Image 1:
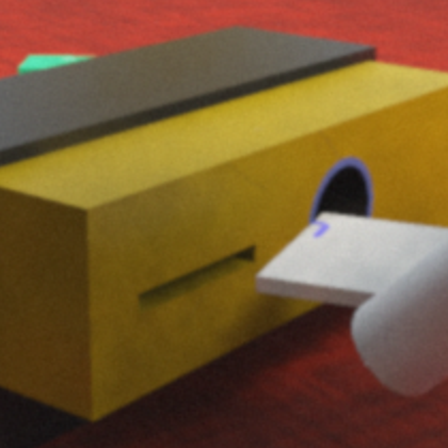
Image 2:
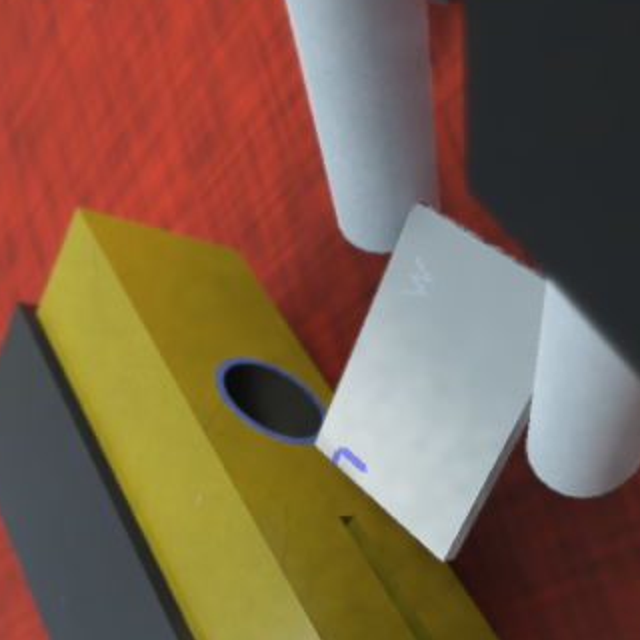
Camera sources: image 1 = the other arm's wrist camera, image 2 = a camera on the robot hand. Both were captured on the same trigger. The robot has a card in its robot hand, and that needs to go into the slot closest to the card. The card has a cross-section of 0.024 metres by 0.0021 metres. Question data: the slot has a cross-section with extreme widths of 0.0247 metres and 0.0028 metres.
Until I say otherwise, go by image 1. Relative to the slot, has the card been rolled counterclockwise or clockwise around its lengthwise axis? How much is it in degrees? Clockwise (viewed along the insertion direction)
3° counterclockwise
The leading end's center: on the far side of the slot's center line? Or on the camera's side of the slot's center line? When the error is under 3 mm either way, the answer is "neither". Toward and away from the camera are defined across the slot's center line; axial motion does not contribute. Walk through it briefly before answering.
Image 1: leading end at x=290, y=250, slot at x=199, y=277
Image 2: leading end at x=380, y=500, slot at x=393, y=590
Let g be the gap along the axis, d the offset away from image 1's camera, and s the offset downward in image 1
s ≈ -6.6 mm
In image 1 it looks 10.3 mm out along the axis: 0.82 g + 0.58 d + 0.01 s = 10.3
In image 2 it looks -8.4 mm across the axis (right is positive): -0.65 d + 0.76 s = -8.4
Solving: g = 9.0 mm, d = 5.2 mm
=> far side
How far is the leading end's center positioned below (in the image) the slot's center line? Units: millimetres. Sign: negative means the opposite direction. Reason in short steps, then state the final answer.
Leading end at x=290, y=250, slot at x=199, y=277
Gap along the axis ≈ 9.1 mm
Pushed straight in, it lands at x=234, y=235
Its miss has a component of 49.8 px up in the image
Scale that way ≈ 7.59 px/mm
Offset = 49.8 / 7.59 = 6.6 mm
=> -6.6
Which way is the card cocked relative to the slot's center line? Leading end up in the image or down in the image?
down
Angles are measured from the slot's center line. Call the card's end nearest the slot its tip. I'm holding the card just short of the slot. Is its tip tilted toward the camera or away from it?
Toward the camera.
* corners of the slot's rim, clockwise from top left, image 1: x=138, y=294, x=255, y=244, x=255, y=263, x=138, y=315
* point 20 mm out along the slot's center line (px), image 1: x=328, y=314
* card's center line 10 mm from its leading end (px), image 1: x=363, y=260
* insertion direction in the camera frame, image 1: [-0.79, -0.26, 0.55]
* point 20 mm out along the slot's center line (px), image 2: x=487, y=485
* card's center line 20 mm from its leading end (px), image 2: x=449, y=352
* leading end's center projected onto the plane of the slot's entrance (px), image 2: x=342, y=547
